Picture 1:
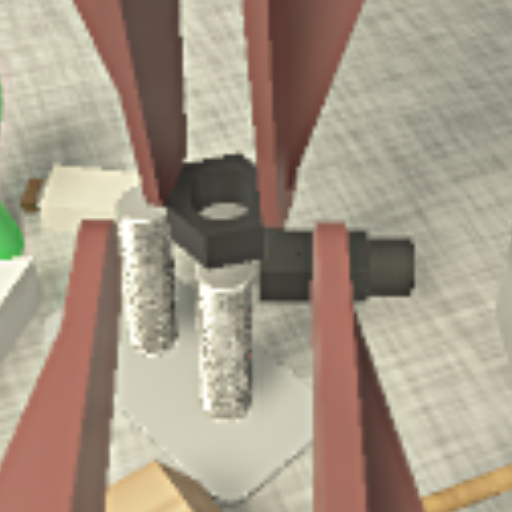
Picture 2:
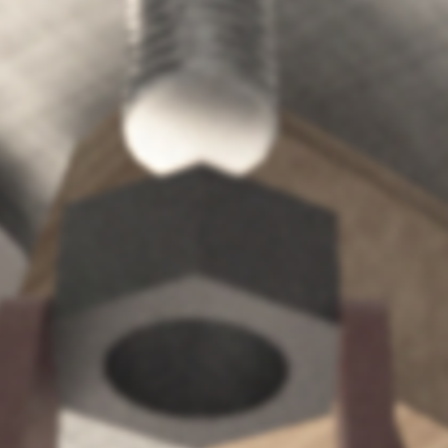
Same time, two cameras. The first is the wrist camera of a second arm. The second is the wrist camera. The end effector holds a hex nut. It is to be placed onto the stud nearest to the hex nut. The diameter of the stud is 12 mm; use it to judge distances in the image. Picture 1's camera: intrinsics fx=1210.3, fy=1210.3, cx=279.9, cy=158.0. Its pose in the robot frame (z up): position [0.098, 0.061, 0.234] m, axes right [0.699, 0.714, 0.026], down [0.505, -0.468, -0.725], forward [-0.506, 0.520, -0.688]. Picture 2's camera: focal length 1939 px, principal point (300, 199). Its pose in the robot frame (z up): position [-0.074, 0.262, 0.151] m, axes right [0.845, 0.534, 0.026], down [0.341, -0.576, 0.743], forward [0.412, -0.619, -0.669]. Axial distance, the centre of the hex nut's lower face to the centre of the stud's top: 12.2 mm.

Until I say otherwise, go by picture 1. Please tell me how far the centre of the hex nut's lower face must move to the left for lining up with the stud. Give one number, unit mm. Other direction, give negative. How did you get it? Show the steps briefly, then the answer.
Leading end at (225, 228), stud at (224, 269)
Gap along the axis ≈ 12.2 mm
Pushed straight on, it lands at (225, 269)
Its miss has a component of 0.9 px to the right
Scale that way ≈ 4.95 px/mm
Offset = 0.9 / 4.95 = 0.2 mm
Answer: 0.2

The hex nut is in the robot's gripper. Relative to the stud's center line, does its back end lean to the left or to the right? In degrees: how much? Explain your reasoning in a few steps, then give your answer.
Leading end at (225, 228)
10 mm back along its center line: (222, 194)
If it were straight, that would be at (225, 192)
The difference has a component of 2.3 px to the left
At about 5.28 px/mm, that's 2.3 / 5.28 = 0.4 mm
Its back end leans asin(0.4 / 10) = 2° that way, so its leading end points to the right
Answer: left, 2°

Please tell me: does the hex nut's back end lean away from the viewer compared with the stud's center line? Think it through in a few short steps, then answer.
Leading end at (225, 228)
10 mm back along its center line: (222, 194)
If it were straight, that would be at (225, 192)
The difference has a component of 1.9 px toward the viewer
At about 3.74 px/mm, that's 1.9 / 3.74 = 0.5 mm
Its back end leans asin(0.5 / 10) = 3° that way, so its leading end points away from the viewer
Answer: no

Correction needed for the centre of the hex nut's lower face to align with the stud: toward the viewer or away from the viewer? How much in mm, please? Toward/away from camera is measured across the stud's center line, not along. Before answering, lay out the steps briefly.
Picture 1: leading end at (225, 228), stud at (224, 269)
Picture 2: leading end at (201, 252), stud at (200, 131)
Let g be the gap along the axis, d the offset away from picture 1's camera, and s the offset to the right in picture 1
s ≈ 0.2 mm
In picture 1 it looks 8.0 mm out along the axis: 0.66 g + 0.75 d = 8.0
In picture 2 it looks 8.8 mm out along the axis: 0.72 g - 0.66 d - 0.22 s = 8.8
Solving: g = 12.2 mm, d = -0.1 mm
Answer: away, 0.1 mm
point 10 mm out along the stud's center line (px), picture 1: (224, 235)
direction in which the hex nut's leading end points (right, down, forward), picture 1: [0.02, 0.69, 0.73]
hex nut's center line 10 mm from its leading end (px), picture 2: (196, 368)
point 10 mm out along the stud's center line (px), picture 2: (199, 229)
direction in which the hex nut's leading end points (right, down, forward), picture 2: [0.00, -0.78, 0.62]
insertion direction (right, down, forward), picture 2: [-0.03, -0.74, 0.67]
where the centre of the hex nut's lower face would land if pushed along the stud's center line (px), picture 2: (202, 131)

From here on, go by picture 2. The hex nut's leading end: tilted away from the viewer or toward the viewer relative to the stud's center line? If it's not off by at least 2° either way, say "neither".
toward

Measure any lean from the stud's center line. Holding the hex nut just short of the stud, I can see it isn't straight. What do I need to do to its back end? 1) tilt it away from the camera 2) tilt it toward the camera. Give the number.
2
